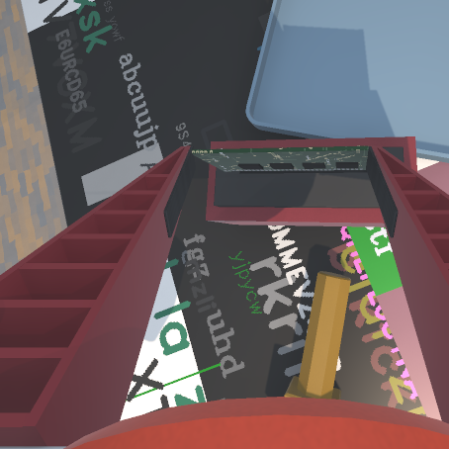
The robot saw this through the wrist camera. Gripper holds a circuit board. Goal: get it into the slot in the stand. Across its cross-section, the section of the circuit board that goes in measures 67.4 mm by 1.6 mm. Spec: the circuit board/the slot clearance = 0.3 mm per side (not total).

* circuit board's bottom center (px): (292, 169)
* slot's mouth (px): (306, 170)
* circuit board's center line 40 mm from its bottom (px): (275, 149)
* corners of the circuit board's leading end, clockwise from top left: (226, 168), (362, 166), (362, 170), (226, 171)
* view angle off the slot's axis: 12 degrees
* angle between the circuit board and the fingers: 44 degrees
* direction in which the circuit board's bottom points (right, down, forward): [0.19, 0.23, 0.95]

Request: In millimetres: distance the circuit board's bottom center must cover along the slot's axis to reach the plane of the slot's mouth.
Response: Can't tell exactly from nearly end-on: probably 0 to 16 mm. A side view would settle it.
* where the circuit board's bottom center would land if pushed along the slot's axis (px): (294, 171)
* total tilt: 0 degrees
